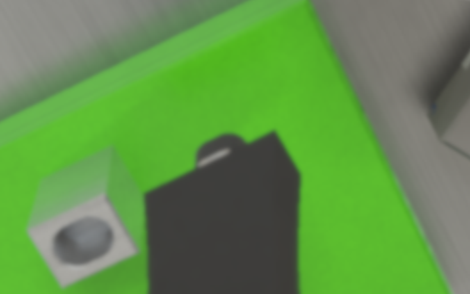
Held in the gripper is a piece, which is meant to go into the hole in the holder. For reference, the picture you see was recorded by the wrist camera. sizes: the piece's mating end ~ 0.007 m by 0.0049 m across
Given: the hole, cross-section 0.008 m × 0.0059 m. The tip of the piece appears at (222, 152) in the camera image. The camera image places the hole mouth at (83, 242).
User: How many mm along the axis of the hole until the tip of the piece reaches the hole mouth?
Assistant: 0 mm
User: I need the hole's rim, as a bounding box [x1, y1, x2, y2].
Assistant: [53, 218, 114, 267]
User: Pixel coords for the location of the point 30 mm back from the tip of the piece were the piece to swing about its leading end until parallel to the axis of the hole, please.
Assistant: (227, 256)
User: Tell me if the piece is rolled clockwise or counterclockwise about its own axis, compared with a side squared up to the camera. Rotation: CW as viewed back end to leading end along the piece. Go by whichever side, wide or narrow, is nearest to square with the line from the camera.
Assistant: counterclockwise
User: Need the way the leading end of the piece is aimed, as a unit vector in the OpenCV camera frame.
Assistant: [-0.04, -0.49, 0.87]
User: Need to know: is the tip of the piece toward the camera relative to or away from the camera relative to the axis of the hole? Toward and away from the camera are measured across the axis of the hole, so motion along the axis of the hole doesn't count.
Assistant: toward
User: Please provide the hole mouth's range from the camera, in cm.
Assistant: 17.2 cm
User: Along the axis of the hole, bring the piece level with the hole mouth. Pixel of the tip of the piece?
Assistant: (221, 151)
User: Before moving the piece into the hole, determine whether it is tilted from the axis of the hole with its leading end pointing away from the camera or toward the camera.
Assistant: toward
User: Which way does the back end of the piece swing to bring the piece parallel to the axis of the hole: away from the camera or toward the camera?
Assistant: toward
